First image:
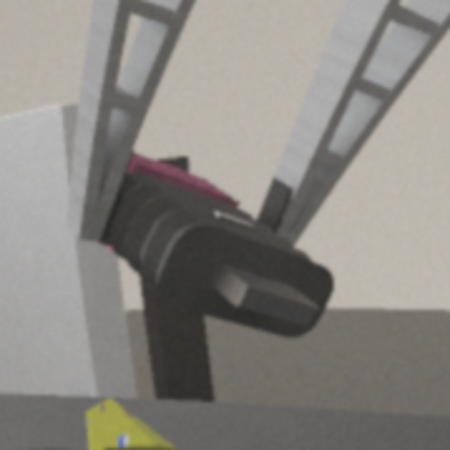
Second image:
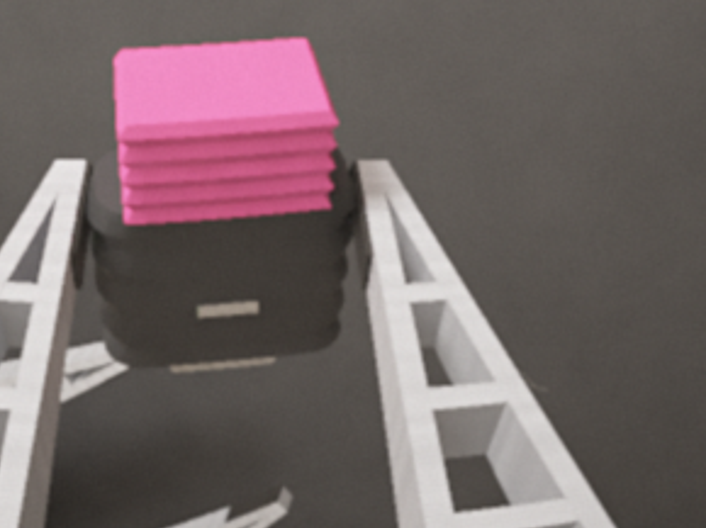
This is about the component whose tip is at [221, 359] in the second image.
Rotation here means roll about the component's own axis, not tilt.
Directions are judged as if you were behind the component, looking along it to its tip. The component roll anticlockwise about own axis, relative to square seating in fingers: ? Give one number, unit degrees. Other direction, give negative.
7
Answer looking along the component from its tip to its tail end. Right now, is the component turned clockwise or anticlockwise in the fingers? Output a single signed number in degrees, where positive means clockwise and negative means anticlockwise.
7
